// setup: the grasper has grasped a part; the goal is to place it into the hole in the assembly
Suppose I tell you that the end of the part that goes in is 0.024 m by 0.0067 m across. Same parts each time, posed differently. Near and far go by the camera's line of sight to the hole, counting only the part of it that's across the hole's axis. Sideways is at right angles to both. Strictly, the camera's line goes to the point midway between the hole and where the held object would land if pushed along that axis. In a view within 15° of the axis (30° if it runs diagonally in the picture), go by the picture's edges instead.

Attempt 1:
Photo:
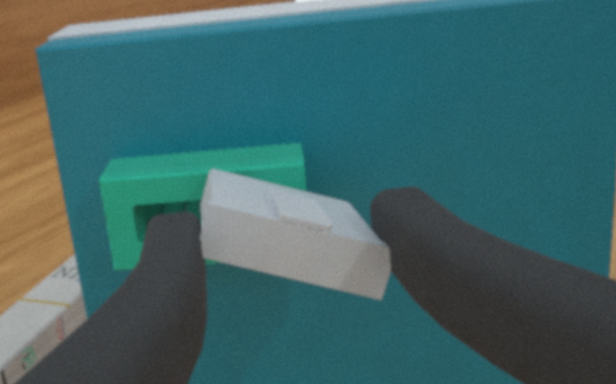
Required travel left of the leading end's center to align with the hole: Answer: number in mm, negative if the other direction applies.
11.4

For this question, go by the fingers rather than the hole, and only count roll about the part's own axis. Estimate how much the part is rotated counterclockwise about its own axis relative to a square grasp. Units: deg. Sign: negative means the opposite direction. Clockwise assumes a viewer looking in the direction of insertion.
-21
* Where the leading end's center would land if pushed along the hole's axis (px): (275, 201)

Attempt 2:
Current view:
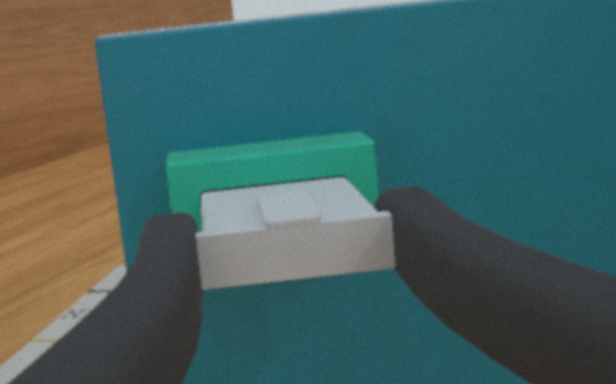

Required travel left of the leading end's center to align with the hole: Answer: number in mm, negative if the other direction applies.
0.0

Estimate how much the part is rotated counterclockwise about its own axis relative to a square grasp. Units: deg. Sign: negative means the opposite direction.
0
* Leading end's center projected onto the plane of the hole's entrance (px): (275, 203)

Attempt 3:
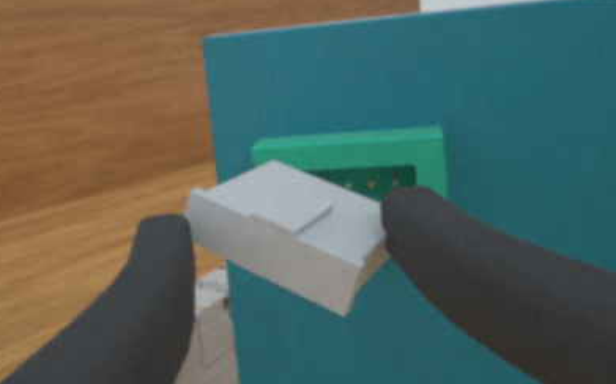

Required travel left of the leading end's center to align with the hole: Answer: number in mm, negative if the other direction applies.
-1.7

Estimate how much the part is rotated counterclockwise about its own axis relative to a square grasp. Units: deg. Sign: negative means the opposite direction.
-22
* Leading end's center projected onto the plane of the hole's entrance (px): (338, 183)

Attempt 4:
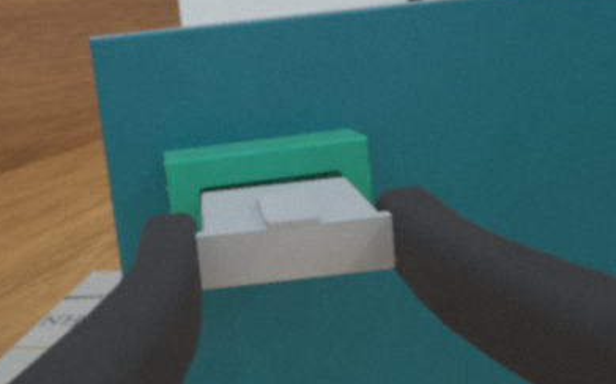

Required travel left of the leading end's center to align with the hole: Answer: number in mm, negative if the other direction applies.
-0.1

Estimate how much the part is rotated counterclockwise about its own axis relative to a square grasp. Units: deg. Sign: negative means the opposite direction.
0
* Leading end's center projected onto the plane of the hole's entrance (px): (272, 200)

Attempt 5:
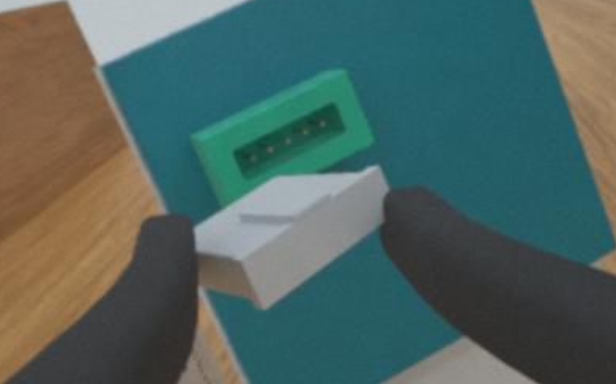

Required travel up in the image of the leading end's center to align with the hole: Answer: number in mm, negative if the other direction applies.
18.7

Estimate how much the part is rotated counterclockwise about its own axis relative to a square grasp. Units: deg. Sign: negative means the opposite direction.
21
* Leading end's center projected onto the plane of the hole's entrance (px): (196, 201)

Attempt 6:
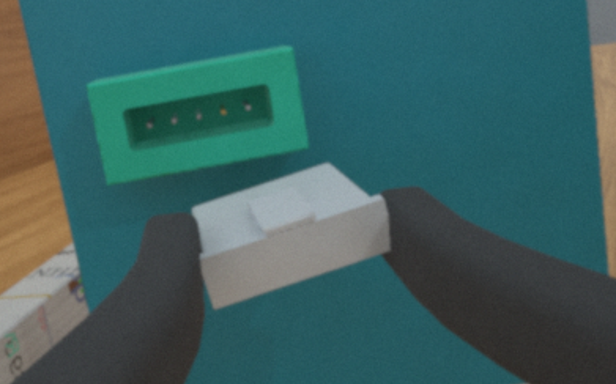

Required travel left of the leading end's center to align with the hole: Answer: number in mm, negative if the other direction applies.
11.0

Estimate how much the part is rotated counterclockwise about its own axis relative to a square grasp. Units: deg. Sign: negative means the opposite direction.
11
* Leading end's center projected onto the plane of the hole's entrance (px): (264, 198)
